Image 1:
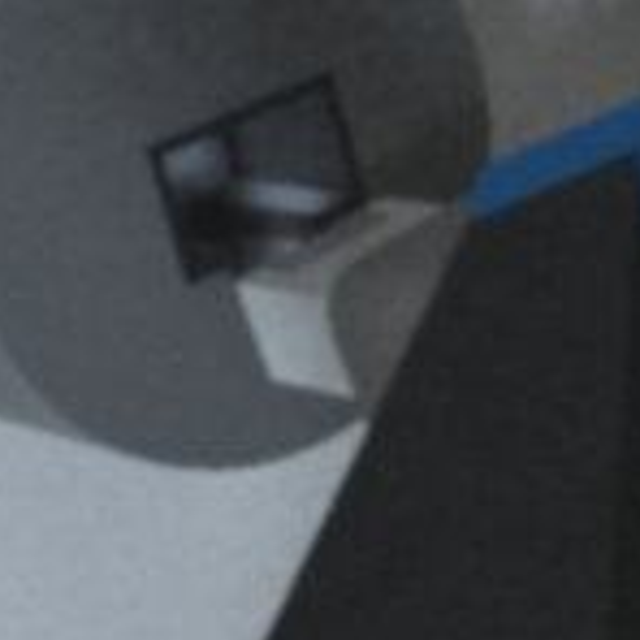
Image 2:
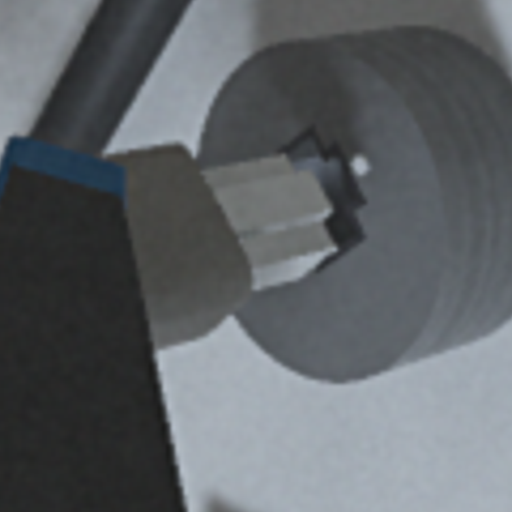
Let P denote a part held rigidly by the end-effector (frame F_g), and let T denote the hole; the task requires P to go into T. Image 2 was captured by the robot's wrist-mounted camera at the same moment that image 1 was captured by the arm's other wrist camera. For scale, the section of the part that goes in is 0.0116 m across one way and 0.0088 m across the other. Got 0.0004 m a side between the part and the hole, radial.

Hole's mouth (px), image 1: [260, 176]
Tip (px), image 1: [326, 286]
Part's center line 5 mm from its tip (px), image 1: [371, 295]
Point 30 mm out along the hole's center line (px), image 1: [541, 215]
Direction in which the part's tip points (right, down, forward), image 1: [-0.63, -0.07, 0.78]
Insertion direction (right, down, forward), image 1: [-0.63, -0.07, 0.78]
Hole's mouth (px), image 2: [314, 199]
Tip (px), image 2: [294, 215]
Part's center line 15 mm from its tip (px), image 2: [190, 239]
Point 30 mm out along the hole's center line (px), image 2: [110, 245]
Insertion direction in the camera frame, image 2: [0.81, -0.15, 0.57]
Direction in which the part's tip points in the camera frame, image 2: [0.81, -0.15, 0.57]
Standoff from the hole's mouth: 9.5 mm
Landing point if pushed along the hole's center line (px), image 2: [354, 201]
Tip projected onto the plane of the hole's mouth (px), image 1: [245, 272]
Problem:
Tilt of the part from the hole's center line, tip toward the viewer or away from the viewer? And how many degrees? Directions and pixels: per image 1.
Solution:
0°
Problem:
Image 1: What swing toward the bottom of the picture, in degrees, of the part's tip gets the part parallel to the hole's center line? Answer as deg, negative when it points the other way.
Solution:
0
